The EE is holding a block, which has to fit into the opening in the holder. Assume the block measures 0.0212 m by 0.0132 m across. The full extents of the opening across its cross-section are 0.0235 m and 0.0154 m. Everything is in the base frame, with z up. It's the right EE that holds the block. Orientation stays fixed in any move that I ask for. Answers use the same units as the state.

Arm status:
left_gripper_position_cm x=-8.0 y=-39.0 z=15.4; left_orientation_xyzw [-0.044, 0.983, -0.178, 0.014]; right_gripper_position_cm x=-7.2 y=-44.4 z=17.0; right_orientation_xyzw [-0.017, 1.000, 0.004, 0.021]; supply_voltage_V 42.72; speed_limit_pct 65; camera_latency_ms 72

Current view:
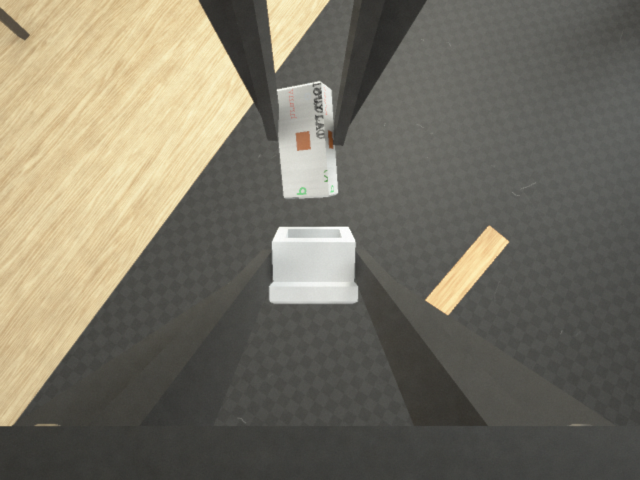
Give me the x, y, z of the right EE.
x=-7.2 y=-44.4 z=17.0

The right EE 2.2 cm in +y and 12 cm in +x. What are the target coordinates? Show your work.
Now at x=-7.2 y=-44.4 z=17.0
Move by x=12.0 y=2.2 z=0.0
x: -7.2 + 12.0 = 4.8
y: -44.4 + 2.2 = -42.2
z: 17.0 + 0.0 = 17.0
Answer: x=4.8 y=-42.2 z=17.0
